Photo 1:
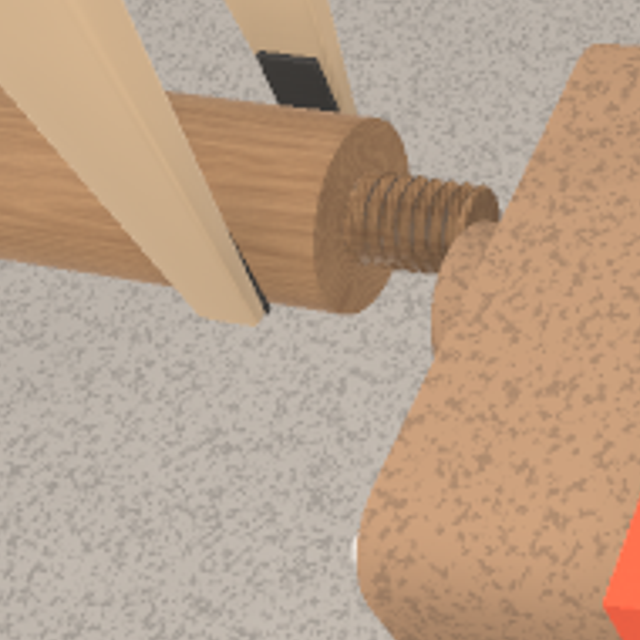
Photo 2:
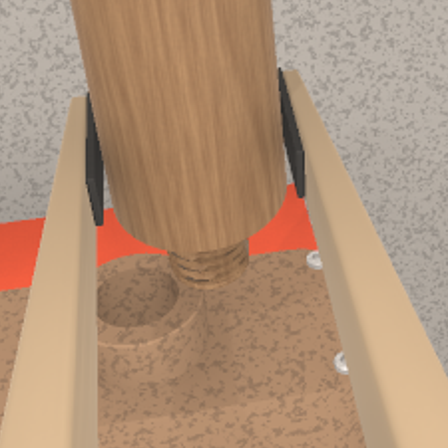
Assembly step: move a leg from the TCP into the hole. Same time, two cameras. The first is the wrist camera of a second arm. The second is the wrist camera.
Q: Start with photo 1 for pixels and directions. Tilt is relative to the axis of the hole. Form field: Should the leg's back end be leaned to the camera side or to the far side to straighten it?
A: The back end should be leaned 6° to the far side.
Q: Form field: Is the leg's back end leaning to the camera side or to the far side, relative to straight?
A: The back end leans 6° to the camera side.
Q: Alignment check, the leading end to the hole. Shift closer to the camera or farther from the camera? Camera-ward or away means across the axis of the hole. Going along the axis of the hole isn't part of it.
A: Closer
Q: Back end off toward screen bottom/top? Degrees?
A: Toward screen top, 3°
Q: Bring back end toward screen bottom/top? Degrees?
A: Toward screen bottom, 3°
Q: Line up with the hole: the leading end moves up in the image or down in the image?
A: Down
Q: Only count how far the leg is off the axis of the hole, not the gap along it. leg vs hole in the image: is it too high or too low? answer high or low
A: high
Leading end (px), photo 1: (481, 233)
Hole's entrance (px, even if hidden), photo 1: (474, 308)
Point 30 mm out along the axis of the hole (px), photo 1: (298, 292)
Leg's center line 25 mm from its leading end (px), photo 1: (333, 212)
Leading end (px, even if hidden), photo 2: (210, 260)
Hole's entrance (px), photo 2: (135, 296)
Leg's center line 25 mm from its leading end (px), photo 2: (196, 166)
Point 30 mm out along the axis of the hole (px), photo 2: (113, 172)
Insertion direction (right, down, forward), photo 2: [0.06, 0.87, 0.50]
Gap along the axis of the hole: 5.4 mm
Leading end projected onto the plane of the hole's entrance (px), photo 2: (212, 281)
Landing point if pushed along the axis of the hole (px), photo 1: (512, 236)
